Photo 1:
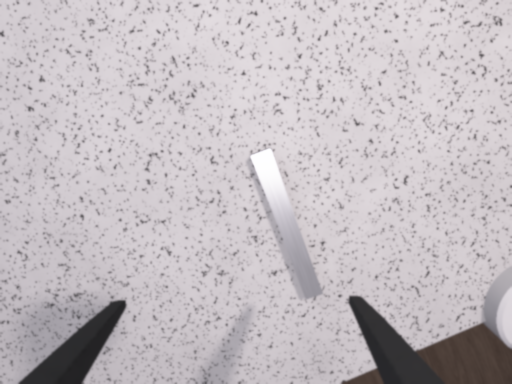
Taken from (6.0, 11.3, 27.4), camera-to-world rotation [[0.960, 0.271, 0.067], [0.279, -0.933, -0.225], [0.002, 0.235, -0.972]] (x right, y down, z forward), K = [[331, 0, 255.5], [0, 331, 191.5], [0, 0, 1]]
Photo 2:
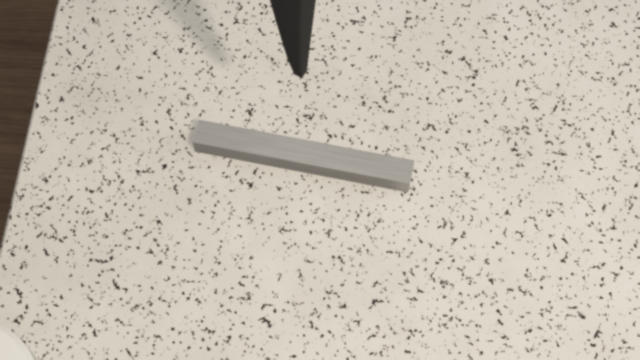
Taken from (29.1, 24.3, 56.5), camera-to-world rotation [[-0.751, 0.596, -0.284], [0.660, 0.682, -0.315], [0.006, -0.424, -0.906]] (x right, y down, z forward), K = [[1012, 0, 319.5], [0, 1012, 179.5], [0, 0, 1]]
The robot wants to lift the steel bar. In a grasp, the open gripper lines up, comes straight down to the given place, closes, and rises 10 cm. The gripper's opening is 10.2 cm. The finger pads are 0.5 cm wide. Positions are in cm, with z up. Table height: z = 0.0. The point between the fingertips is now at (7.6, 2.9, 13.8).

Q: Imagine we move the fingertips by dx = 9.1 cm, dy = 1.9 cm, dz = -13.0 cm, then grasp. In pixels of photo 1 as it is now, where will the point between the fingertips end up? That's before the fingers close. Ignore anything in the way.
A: (355, 223)

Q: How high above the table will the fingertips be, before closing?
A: 0.8 cm

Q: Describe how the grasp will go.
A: A finger hits the steel bar on the way in.

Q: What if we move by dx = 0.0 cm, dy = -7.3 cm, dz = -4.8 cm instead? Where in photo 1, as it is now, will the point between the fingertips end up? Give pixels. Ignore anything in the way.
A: (211, 356)

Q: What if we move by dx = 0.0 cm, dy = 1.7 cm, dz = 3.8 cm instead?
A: (244, 321)
